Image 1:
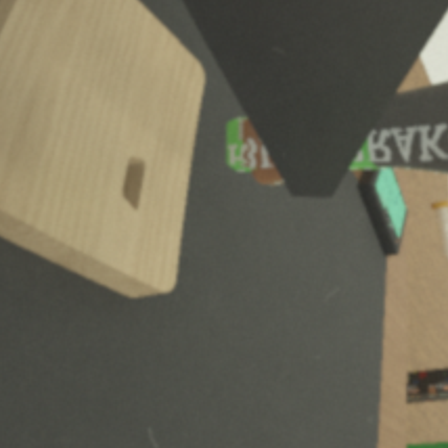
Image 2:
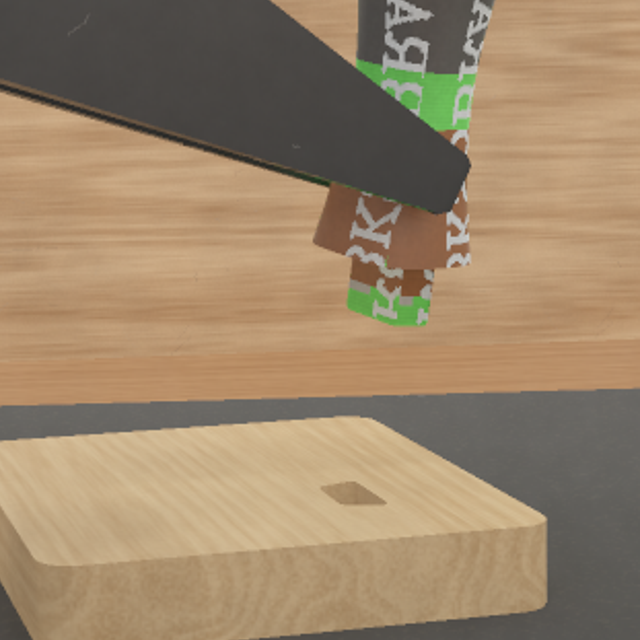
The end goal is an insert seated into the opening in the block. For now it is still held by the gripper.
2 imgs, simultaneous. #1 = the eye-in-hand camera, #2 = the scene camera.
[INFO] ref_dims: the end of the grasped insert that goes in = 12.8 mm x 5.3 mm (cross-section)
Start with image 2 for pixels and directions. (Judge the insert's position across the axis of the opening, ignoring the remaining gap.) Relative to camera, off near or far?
Far

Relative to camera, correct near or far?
Near

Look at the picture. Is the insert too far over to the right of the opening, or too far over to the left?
right

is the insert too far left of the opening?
no

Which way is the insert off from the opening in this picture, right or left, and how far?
Right, 5 mm

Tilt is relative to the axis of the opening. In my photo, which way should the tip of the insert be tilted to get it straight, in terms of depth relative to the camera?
Toward the camera

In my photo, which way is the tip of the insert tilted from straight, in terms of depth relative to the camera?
Away from the camera

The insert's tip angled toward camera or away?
away

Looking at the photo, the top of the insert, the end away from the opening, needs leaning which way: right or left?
left

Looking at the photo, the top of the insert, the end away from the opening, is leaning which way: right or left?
right

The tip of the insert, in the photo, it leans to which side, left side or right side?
left
